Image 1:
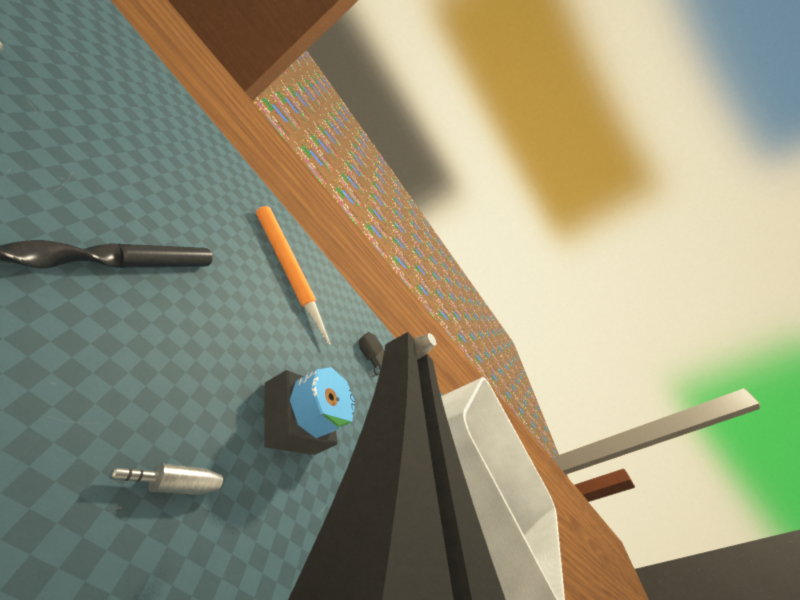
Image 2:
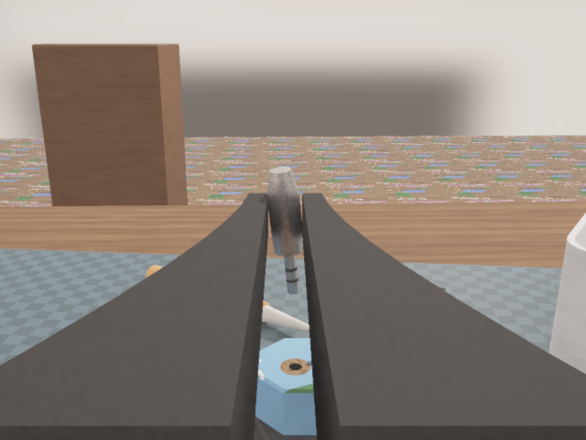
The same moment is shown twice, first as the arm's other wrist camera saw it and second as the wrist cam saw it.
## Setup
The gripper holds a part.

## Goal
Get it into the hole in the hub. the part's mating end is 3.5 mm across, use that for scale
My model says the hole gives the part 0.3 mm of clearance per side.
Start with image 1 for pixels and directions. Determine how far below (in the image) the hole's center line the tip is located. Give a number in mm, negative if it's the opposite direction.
0
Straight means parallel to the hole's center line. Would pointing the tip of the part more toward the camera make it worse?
No
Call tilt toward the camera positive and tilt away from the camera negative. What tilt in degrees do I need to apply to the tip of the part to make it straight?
+7°
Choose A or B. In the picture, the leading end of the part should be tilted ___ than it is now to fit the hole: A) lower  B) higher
B
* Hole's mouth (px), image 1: [331, 396]
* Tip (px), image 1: [369, 375]
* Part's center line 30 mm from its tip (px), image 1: [418, 347]
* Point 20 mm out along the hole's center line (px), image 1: [362, 380]
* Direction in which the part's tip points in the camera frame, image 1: [-0.75, 0.51, 0.42]
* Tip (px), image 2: [293, 292]
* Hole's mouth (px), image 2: [295, 366]
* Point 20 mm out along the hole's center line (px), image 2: [295, 307]
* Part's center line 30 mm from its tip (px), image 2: [283, 196]
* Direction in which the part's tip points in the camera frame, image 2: [0.10, 0.93, 0.37]
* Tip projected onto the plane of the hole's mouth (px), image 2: [293, 366]
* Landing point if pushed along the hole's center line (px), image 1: [330, 396]
